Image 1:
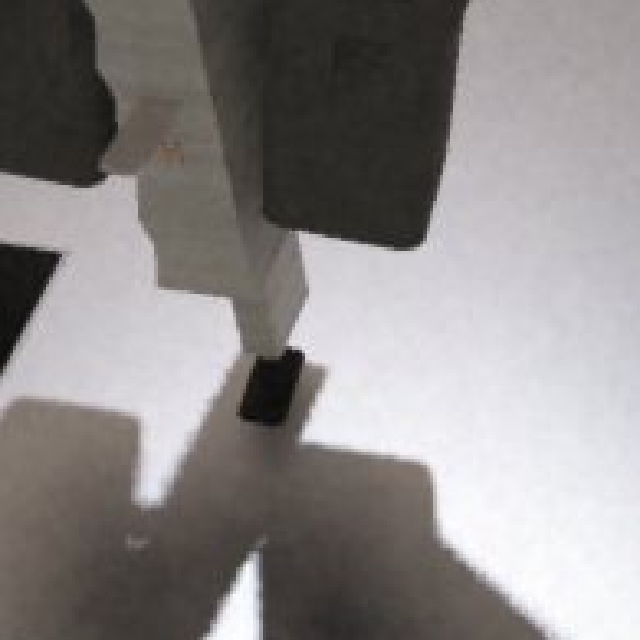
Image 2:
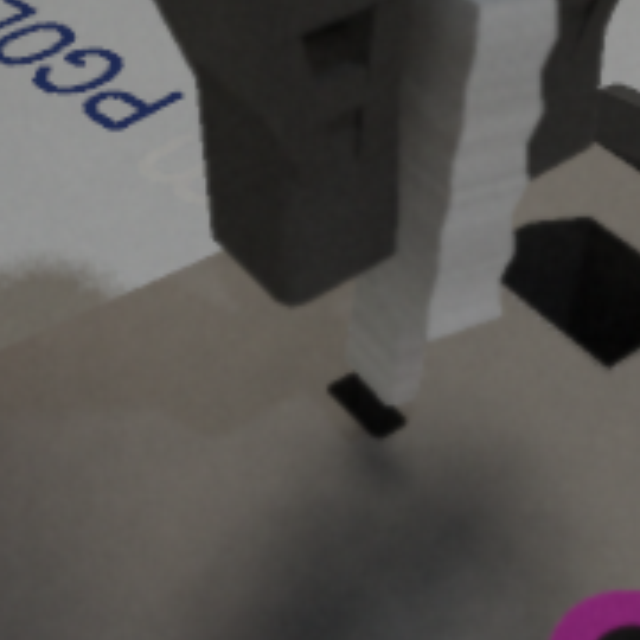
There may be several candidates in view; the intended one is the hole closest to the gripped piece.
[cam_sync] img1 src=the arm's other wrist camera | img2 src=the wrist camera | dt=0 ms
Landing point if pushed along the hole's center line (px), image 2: x=378, y=416
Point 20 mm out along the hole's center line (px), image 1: x=263, y=153
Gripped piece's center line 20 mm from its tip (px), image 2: x=415, y=152
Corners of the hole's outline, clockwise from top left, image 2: x=322, y=387, x=356, y=369, x=411, y=422, x=377, y=442
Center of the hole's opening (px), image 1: x=271, y=384
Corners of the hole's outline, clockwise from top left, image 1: x=261, y=341, x=307, y=349, x=283, y=428, x=234, y=419
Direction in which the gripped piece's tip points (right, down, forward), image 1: [0.16, 0.82, 0.56]
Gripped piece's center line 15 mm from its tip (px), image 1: x=239, y=147

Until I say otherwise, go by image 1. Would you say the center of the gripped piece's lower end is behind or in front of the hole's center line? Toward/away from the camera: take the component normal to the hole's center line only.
Behind

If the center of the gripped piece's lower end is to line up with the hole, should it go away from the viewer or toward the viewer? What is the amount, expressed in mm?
1.5 mm toward
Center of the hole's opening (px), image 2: x=366, y=404

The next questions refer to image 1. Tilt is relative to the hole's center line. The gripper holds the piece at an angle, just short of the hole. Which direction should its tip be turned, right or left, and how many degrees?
Left, 7 degrees

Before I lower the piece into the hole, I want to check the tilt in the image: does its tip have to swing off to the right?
No

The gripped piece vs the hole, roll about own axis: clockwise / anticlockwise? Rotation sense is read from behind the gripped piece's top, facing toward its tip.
Clockwise

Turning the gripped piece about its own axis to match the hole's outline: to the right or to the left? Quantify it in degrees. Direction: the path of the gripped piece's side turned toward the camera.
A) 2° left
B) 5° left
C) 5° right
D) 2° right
C
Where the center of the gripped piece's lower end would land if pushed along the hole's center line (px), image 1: x=277, y=367
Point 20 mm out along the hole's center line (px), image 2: x=375, y=203
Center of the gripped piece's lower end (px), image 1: x=276, y=322
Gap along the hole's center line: 4.2 mm
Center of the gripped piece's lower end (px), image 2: x=380, y=377

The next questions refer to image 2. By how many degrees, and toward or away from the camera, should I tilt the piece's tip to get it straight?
6 degrees, away from the camera.

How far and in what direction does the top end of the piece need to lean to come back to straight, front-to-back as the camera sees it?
6° toward the camera
